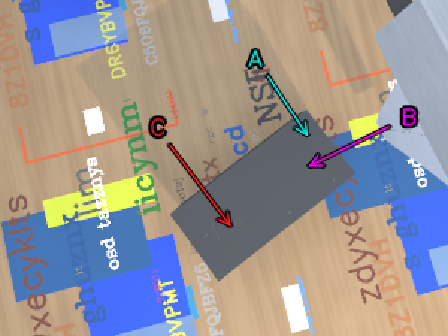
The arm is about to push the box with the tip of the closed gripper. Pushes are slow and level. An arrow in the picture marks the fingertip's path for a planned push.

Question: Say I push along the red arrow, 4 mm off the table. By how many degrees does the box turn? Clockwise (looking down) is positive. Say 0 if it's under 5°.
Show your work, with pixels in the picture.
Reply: The push goes from (169, 144) to (230, 225).
In the picture, it goes mostly down.
The center of mass is at (262, 189).
The push's line passes left of the center of mass.
Pushing down, left of the center of mass, turns it counterclockwise.
Answer: -41
